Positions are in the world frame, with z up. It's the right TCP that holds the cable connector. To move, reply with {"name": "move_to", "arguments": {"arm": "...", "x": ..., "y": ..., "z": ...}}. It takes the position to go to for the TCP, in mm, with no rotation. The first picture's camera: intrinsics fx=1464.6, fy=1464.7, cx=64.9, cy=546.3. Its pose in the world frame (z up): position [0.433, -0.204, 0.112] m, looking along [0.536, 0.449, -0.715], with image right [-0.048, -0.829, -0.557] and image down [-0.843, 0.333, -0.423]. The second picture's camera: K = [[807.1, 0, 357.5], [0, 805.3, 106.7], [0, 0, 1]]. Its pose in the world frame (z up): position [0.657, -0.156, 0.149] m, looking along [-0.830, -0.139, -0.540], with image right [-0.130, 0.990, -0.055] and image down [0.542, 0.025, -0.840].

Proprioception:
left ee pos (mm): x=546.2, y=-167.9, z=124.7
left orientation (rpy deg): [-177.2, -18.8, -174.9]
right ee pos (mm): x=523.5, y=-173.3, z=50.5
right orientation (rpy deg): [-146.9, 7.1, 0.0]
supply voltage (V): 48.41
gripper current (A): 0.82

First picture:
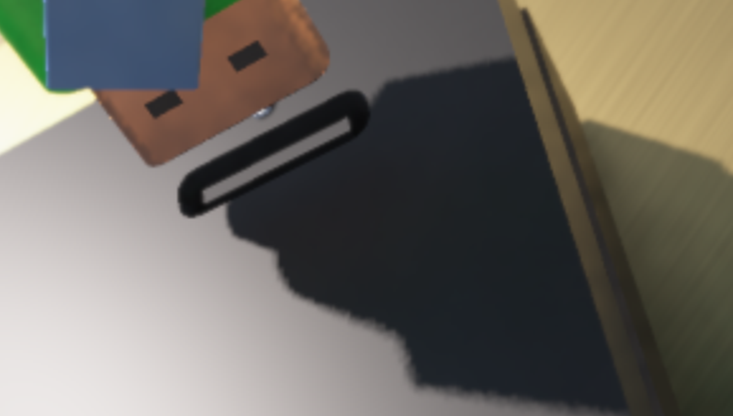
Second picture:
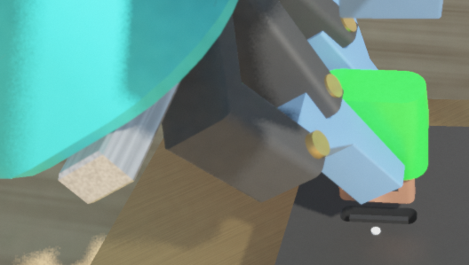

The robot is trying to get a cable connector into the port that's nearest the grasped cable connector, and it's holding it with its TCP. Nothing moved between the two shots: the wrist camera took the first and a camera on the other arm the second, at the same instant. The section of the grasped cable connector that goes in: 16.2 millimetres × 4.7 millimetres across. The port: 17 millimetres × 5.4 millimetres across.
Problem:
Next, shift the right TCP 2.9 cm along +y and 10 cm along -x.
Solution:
{"name": "move_to", "arguments": {"arm": "right", "x": 423.5, "y": -144.3, "z": 50.5}}
